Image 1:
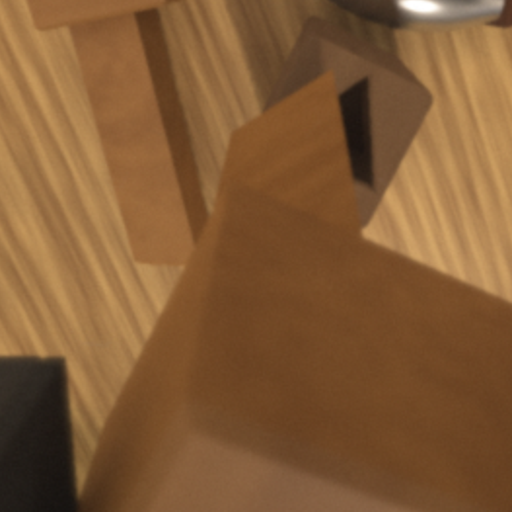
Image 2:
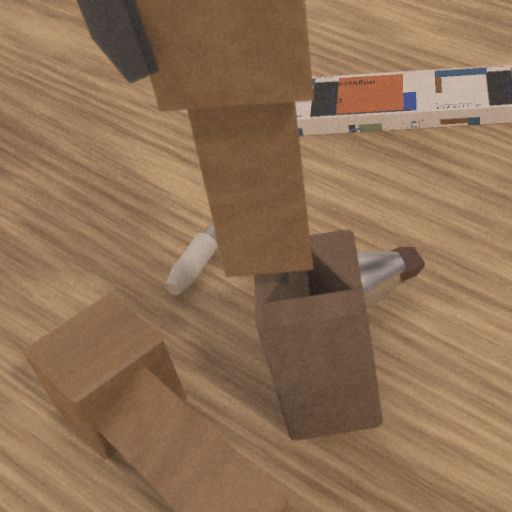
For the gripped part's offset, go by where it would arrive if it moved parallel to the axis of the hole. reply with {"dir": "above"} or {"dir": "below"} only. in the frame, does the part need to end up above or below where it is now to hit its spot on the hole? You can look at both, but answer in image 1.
{"dir": "below"}
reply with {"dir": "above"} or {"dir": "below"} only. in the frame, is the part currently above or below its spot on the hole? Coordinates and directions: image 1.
{"dir": "above"}
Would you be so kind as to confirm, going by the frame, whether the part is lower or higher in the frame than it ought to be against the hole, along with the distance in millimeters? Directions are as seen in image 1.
Higher, 4 mm
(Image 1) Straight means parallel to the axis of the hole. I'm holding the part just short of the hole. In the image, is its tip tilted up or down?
Up
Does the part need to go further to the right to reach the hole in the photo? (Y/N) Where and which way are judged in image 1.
Y
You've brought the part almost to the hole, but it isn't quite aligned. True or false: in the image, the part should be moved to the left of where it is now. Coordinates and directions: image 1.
False
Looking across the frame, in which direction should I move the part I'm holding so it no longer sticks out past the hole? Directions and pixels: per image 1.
To the right.
